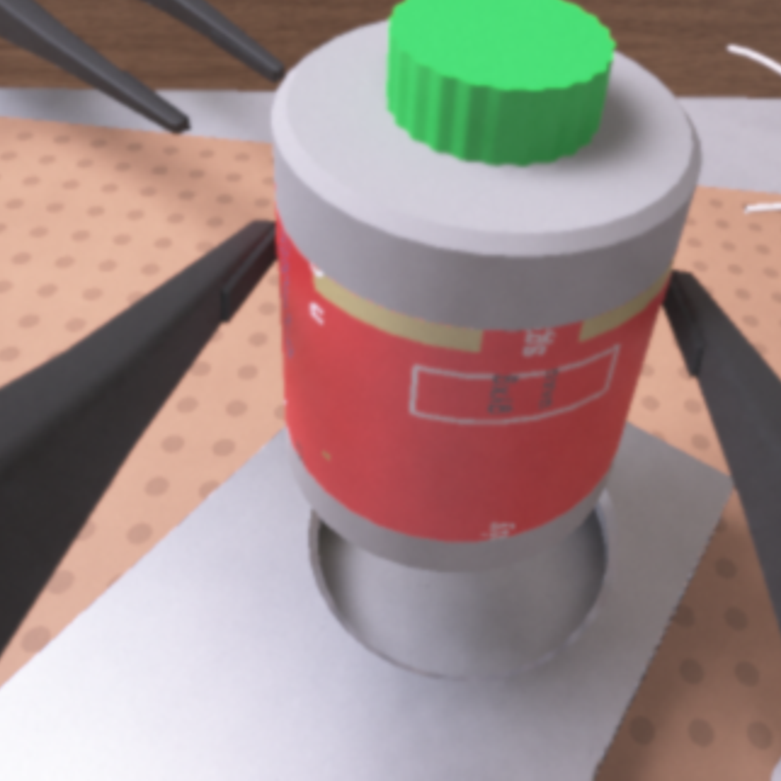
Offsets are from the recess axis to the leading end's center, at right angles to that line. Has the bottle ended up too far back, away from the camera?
No
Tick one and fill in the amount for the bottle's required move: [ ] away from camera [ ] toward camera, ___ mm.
Away from camera, 7.0 mm
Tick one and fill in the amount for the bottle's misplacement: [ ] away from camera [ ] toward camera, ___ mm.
Toward camera, 7.0 mm
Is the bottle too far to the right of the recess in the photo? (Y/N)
N
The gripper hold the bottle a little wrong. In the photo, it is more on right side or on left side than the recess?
Left side
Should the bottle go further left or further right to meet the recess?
right
